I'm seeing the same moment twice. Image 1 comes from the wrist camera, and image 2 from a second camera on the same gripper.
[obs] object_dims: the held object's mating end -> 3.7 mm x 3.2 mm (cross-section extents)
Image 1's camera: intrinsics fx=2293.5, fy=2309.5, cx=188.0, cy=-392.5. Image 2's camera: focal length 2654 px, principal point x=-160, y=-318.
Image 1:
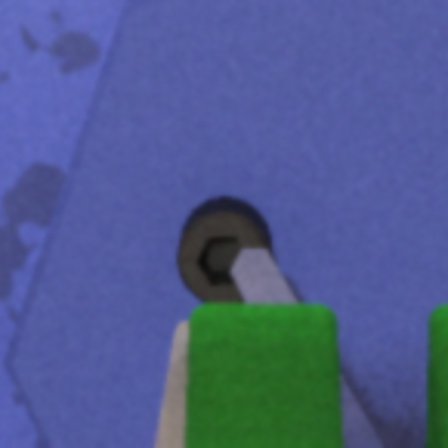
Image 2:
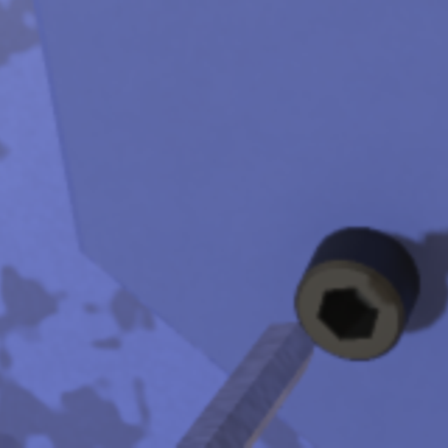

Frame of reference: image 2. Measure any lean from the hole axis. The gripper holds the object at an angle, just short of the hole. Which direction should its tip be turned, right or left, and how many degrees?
Left, 4 degrees
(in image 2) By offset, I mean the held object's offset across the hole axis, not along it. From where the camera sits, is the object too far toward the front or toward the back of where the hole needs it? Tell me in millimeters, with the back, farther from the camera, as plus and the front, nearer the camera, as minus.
-3 mm
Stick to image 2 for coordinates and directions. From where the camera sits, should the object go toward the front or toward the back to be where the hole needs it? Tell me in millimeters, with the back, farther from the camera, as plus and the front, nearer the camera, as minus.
+3 mm
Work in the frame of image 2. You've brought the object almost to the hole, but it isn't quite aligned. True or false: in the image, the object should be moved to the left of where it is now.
False
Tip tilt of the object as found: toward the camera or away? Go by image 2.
As found, the tip is tilted 8° away from the camera.
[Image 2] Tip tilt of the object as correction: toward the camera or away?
As correction, the tip should be tilted 8° toward the camera.
